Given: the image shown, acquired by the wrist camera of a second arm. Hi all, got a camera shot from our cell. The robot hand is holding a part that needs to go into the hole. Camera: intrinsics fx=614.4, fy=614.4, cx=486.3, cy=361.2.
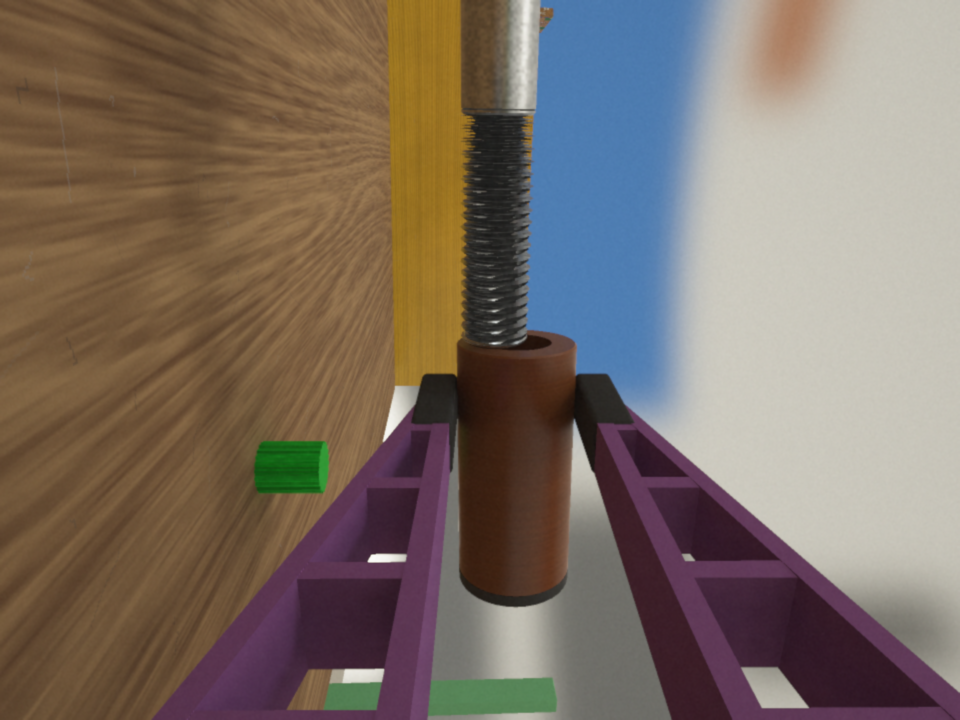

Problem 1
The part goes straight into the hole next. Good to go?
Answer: No. Tilt the part's rear end 7.3° away from the camera, pivoting on its tip. Move the part 5 mm right and 1 mm away from the camera. Then guide it straight in.
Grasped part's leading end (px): (494,338)
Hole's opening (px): (516,341)
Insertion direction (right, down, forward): [0.00, 0.96, 0.27]
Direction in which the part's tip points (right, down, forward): [-0.01, 0.92, 0.39]
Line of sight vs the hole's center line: 76.4°
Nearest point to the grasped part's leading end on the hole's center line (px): (516,337)
